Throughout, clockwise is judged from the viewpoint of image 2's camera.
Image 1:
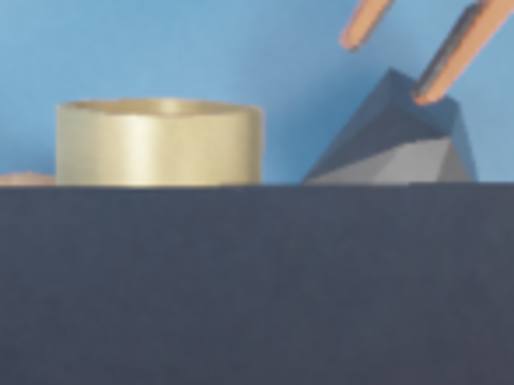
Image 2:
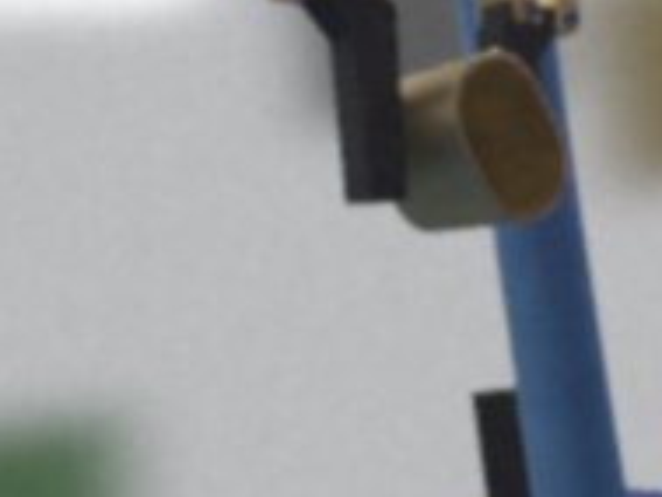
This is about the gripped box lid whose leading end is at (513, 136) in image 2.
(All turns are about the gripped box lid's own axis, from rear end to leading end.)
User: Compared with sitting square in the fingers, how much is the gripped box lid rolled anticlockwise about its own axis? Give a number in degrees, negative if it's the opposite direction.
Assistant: 30.5
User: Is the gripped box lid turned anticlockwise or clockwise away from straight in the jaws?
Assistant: Anticlockwise
